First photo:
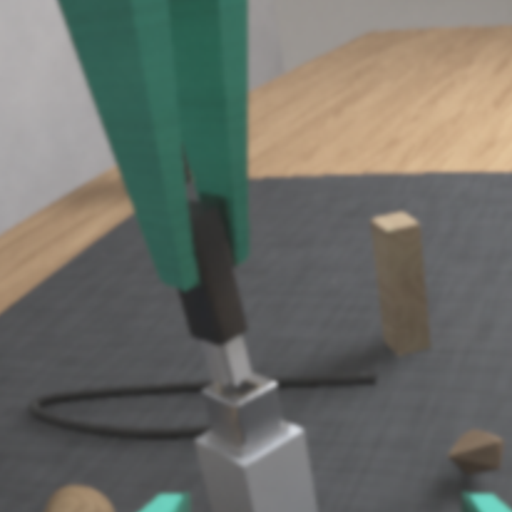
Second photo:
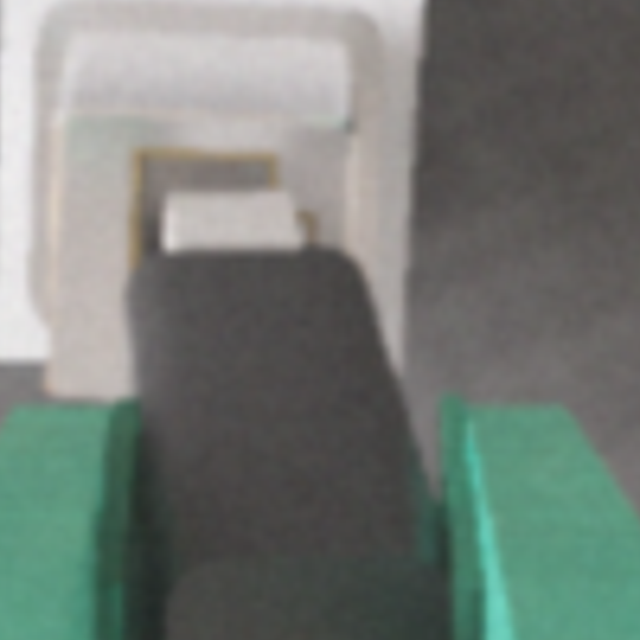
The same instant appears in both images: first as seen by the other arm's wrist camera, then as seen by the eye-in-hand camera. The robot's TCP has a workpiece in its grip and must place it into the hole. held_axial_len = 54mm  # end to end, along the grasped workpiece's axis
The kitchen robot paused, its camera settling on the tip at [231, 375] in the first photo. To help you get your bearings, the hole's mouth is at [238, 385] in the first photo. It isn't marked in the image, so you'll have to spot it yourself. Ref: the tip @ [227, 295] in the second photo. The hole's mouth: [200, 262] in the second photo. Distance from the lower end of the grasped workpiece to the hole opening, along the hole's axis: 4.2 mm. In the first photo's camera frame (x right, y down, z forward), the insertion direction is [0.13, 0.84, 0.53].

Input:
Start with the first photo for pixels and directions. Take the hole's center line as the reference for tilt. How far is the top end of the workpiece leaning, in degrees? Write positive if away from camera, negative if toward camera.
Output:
-2°
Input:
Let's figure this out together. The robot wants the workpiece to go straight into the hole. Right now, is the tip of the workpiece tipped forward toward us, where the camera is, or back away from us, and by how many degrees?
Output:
Back away from us, 2 degrees.
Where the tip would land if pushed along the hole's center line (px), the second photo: [228, 270]
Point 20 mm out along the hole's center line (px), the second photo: [195, 388]
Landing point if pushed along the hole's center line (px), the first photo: [233, 387]
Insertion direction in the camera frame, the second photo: [-0.01, -0.29, 0.96]
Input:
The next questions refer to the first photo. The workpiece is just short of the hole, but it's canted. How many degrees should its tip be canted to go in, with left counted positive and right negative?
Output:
+3°
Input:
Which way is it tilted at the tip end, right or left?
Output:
right
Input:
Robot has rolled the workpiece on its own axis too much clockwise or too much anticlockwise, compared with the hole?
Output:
anticlockwise
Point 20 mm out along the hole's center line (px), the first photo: [226, 327]
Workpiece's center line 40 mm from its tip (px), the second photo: [283, 588]
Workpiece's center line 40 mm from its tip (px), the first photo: [199, 256]
